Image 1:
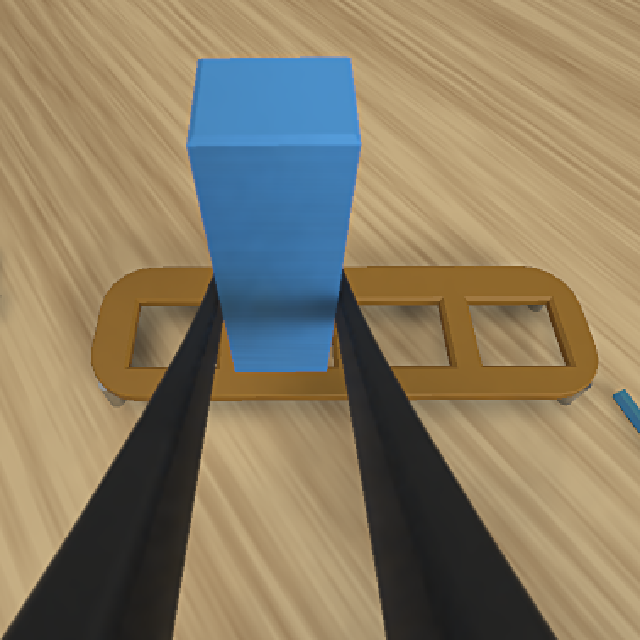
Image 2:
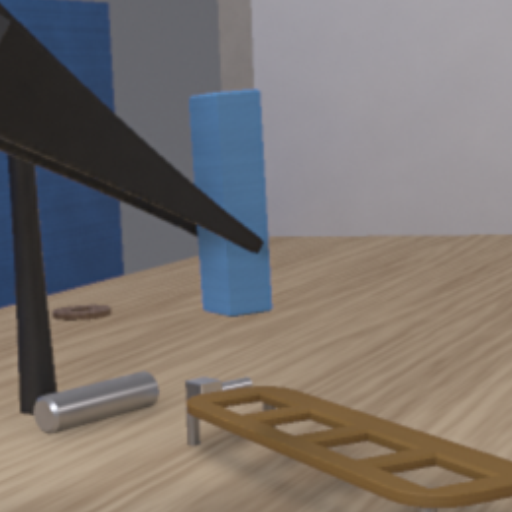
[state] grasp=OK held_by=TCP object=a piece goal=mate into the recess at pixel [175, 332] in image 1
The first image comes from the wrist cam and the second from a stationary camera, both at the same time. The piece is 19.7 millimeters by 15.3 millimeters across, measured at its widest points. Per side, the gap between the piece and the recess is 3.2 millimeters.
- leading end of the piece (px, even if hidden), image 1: (281, 340)
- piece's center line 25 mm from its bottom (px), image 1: (279, 285)
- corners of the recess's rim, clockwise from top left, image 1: (138, 300), (220, 300), (216, 365), (127, 365)
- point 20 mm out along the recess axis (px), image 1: (164, 299)
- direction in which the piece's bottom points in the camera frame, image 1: [0.01, 0.58, 0.82]
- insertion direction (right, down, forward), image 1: [0.00, 0.59, 0.81]
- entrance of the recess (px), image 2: (251, 402)
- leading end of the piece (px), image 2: (237, 311)
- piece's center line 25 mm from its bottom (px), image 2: (232, 236)
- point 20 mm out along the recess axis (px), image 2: (249, 349)
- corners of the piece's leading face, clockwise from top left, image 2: (206, 311), (242, 306), (269, 311), (231, 317)
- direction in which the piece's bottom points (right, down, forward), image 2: [0.09, 0.97, 0.20]
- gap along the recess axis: 40.1 mm
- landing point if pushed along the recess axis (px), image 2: (241, 429)
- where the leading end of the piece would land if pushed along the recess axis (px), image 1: (280, 401)

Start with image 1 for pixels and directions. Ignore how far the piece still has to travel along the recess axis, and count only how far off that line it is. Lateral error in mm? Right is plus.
26.1 mm

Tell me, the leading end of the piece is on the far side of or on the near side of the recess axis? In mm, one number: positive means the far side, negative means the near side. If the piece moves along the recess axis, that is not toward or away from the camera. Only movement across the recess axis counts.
-28.7

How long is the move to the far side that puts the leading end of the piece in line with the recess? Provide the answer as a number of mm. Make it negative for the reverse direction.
28.7
